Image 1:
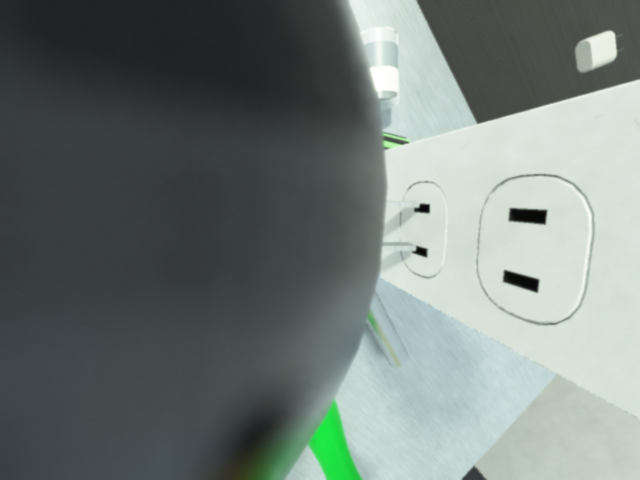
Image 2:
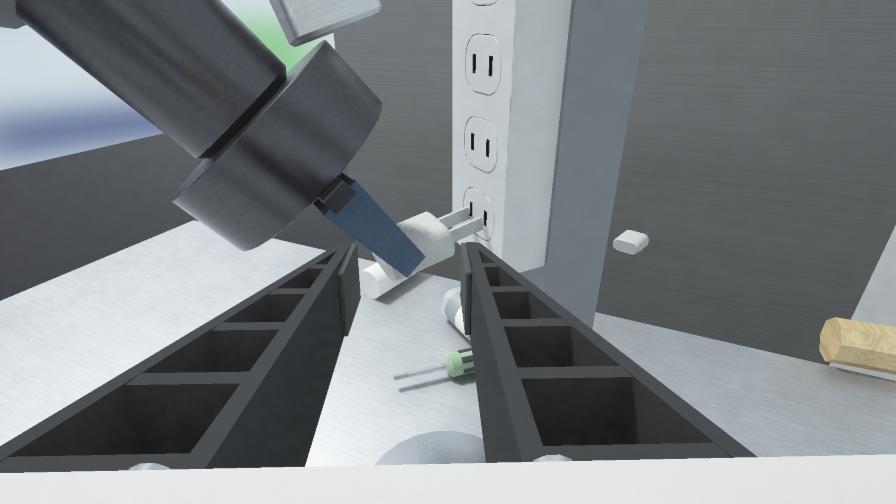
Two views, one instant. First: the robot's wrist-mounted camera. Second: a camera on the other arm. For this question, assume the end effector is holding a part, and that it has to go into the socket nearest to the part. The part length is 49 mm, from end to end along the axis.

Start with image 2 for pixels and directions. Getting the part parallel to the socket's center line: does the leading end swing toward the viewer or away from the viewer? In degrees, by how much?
away, 6°
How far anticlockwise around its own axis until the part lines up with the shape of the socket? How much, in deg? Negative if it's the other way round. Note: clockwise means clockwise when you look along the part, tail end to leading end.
2
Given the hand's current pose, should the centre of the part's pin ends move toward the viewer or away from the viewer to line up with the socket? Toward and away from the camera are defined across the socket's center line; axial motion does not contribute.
toward
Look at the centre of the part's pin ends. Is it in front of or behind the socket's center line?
behind
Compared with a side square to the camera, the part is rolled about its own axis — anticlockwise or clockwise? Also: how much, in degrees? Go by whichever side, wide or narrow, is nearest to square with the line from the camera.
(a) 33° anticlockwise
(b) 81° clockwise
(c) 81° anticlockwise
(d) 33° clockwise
d
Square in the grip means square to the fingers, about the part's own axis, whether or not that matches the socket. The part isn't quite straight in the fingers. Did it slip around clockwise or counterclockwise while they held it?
It slipped around clockwise, 11 degrees.
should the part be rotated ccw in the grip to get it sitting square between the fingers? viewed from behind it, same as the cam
yes
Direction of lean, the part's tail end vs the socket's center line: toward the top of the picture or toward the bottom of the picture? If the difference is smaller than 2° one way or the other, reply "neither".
down
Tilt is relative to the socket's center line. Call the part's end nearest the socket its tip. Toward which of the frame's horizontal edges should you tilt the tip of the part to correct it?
Toward the bottom edge
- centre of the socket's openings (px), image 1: (420, 229)
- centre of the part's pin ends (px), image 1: (414, 225)
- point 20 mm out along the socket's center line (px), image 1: (358, 232)
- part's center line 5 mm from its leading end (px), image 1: (398, 225)
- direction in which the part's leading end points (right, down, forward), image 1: [1.00, 0.00, 0.08]
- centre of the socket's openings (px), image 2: (478, 213)
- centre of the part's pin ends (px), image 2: (475, 217)
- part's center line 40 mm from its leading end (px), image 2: (398, 250)
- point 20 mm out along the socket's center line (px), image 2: (439, 221)
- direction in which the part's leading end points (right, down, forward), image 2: [0.87, -0.39, 0.29]
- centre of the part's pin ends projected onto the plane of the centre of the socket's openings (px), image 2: (476, 217)
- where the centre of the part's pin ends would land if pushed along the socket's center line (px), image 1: (416, 225)
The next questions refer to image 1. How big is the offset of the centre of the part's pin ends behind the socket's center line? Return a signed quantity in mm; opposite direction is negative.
1.9
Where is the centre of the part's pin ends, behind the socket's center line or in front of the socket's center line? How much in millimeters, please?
behind, 1.9 mm
